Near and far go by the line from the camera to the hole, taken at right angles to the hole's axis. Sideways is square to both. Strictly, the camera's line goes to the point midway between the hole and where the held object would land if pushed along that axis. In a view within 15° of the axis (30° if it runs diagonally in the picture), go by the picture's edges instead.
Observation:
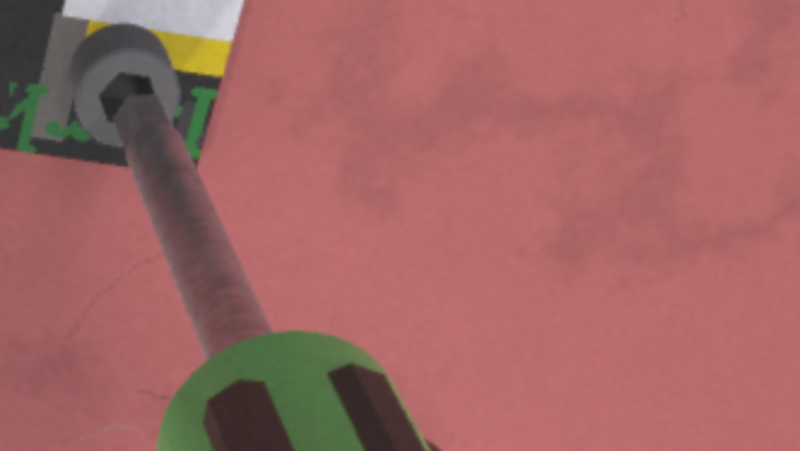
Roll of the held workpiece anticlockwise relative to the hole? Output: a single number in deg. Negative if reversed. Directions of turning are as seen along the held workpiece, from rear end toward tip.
10
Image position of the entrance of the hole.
(128, 99)
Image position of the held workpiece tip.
(140, 116)
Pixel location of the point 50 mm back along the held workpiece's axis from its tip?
(228, 320)
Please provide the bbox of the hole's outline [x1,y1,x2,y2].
[99, 72, 157, 125]
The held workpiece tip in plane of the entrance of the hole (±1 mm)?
No
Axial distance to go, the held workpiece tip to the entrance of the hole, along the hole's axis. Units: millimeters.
6.4 mm
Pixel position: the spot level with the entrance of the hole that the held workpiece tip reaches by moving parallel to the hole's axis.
(133, 95)
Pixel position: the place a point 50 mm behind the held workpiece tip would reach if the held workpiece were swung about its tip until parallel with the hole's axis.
(210, 321)
